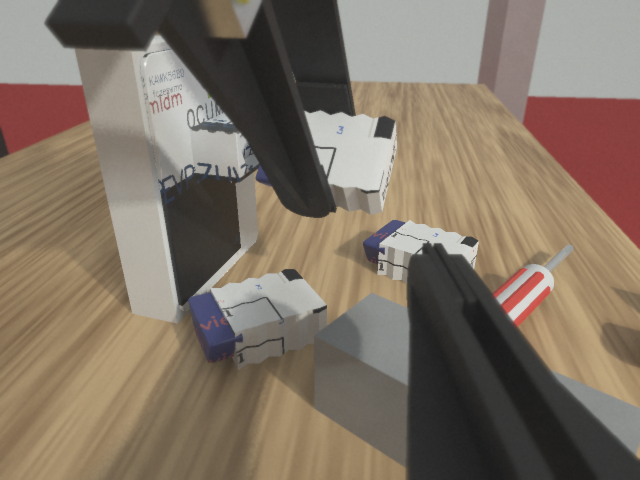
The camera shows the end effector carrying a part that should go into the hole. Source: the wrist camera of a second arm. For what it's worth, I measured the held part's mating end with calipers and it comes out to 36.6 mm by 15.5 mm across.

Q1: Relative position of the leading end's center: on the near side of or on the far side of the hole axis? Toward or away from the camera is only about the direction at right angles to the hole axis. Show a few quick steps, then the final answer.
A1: Leading end at (272, 153), hole at (259, 144)
Gap along the axis ≈ 11.1 mm
Pushed straight in, it lands at (248, 151)
Its miss has a component of 10.4 px to the near side
Scale that way ≈ 0.95 px/mm
Offset = 10.4 / 0.95 = 10.9 mm
Answer: near side
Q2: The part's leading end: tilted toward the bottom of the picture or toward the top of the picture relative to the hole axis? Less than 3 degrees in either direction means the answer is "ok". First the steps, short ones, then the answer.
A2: Leading end at (272, 153)
50 mm back along its center line: (386, 166)
If it were straight, that would be at (386, 165)
The difference has a component of 1.0 px toward the bottom of the picture
At about 2.51 px/mm, that's 1.0 / 2.51 = 0.4 mm
Its rear end leans asin(0.4 / 50) = 0° that way
Answer: ok
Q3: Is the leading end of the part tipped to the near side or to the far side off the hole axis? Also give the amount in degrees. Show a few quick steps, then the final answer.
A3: If it were straight, the part would be seen about 67° from end-on
It's seen about 68° from end-on
Its rear end leans 68 - 67 = 1° to the far side, so its leading end points to the near side
Answer: near side, 1 degree
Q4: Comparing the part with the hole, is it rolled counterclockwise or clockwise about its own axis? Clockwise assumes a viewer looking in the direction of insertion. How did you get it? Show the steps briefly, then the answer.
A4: Across its leading end, its midline runs from (260, 187) to (282, 122)
Matched to the hole, that would run from (255, 166) to (286, 143)
So it's rolled about 37° counterclockwise
Answer: counterclockwise
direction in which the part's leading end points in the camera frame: [-0.95, -0.15, 0.27]
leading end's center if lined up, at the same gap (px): (282, 146)
